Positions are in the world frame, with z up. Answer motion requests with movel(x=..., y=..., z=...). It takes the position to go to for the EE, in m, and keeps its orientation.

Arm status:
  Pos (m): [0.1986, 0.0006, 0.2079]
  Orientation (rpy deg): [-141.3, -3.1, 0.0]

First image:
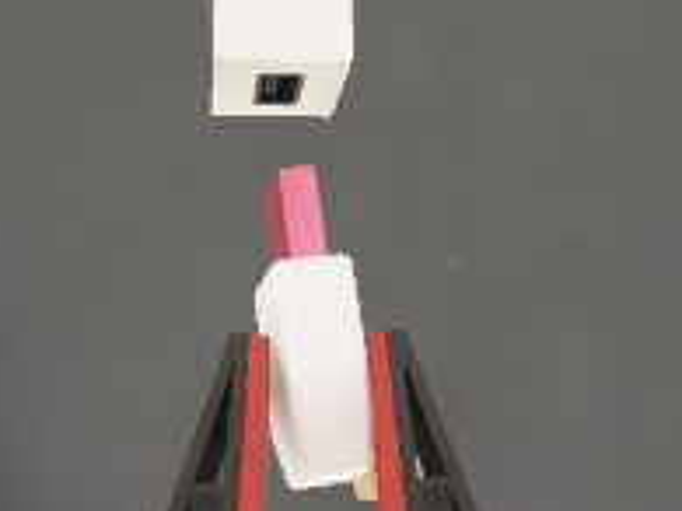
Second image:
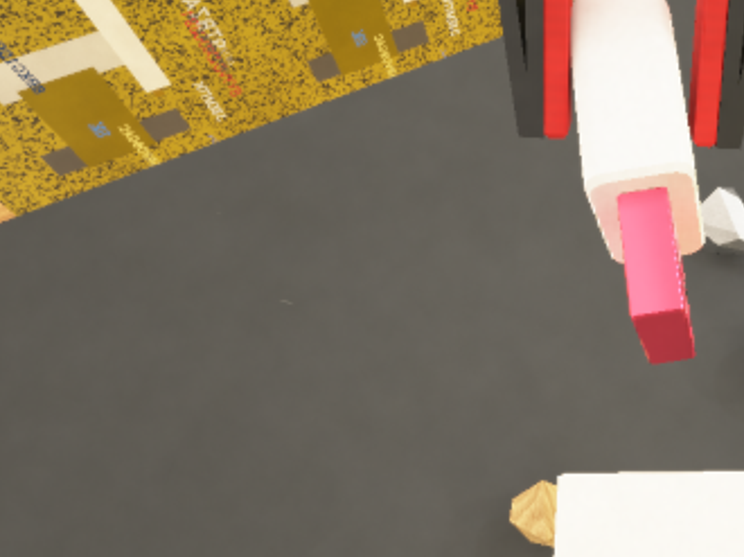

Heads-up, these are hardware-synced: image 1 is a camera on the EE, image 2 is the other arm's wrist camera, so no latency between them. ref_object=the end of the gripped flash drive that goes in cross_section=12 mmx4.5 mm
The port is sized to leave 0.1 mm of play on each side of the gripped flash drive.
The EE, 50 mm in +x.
movel(x=0.2486, y=0.0006, z=0.2079)

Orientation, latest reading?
[-141.3, -3.1, 0.0]
